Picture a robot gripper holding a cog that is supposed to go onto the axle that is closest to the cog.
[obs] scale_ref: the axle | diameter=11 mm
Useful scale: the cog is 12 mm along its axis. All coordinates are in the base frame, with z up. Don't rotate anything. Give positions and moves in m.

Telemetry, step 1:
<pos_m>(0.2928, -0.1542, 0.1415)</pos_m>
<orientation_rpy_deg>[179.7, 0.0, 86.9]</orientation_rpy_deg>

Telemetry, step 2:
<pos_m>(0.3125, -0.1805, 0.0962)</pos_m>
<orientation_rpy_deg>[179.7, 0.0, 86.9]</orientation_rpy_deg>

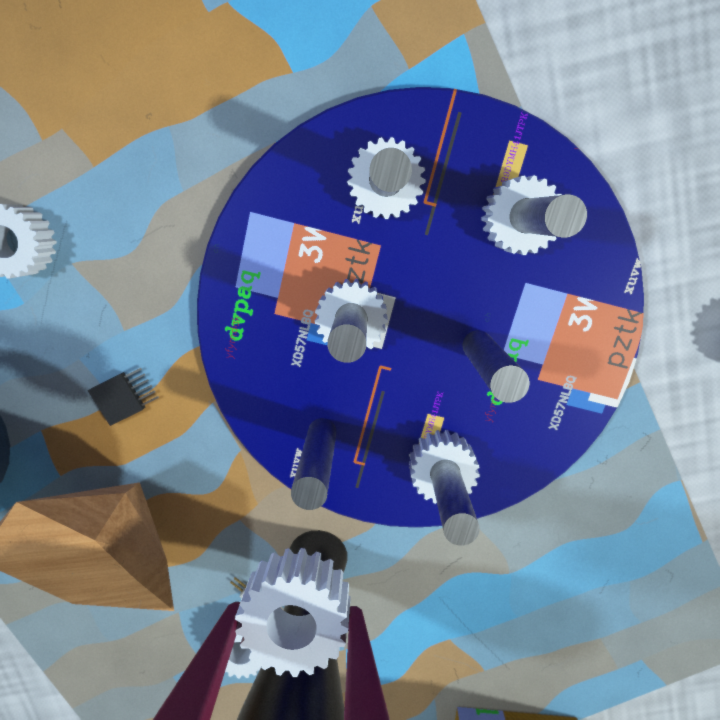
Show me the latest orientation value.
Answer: [179.7, 0.0, 86.9]
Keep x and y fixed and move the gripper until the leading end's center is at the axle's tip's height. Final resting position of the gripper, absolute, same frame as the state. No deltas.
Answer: (0.3125, -0.1805, 0.0602)
